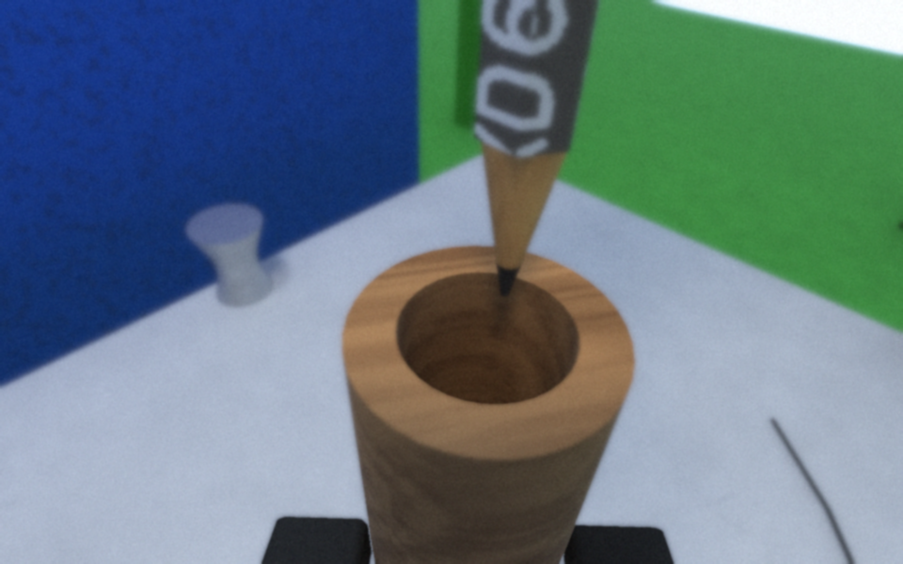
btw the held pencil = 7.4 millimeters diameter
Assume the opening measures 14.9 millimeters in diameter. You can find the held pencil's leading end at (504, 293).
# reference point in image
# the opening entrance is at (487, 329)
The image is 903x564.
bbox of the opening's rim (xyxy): [395, 272, 579, 404]
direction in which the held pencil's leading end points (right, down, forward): [-0.03, 0.77, 0.64]
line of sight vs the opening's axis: 45°
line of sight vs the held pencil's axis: 49°
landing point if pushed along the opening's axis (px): (504, 295)
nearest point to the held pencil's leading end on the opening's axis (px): (487, 328)
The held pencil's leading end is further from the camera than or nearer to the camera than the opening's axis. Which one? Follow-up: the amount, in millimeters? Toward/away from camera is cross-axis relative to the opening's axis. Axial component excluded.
further, 4.5 mm
